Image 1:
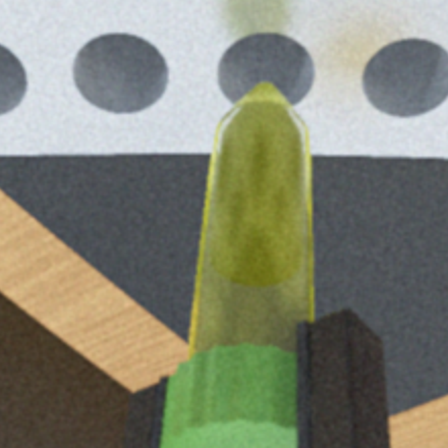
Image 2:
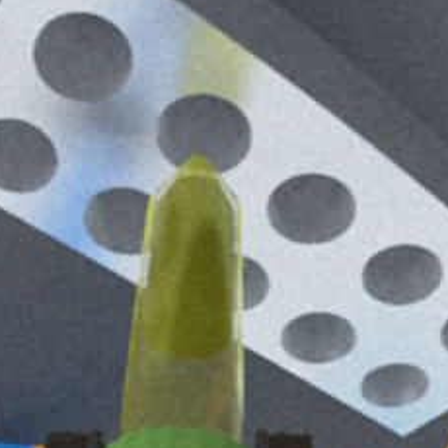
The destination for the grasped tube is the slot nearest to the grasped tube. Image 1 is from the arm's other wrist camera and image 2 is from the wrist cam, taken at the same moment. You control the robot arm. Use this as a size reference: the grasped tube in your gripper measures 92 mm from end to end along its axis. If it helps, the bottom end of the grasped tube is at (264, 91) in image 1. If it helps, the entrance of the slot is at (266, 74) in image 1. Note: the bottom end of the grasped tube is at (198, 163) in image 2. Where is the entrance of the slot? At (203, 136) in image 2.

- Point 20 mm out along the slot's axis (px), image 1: (268, 125)
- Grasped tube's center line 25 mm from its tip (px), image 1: (260, 161)
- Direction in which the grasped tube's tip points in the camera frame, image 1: [0.00, -0.73, 0.68]
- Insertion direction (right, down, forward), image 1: [-0.05, -0.74, 0.68]
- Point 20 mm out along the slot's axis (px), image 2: (196, 184)
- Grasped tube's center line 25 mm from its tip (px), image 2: (193, 235)
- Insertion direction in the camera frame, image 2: [0.06, -0.75, 0.66]
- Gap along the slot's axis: 9.2 mm
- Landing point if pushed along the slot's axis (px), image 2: (201, 141)
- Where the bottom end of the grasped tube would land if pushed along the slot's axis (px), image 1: (263, 69)

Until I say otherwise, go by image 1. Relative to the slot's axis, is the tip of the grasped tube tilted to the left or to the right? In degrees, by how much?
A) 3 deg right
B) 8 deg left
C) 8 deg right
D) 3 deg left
A

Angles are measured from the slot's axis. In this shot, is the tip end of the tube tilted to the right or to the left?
It's tilted to the right.

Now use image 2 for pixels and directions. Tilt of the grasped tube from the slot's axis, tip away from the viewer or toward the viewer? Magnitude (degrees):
2 deg toward

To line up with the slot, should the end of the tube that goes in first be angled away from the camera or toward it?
away
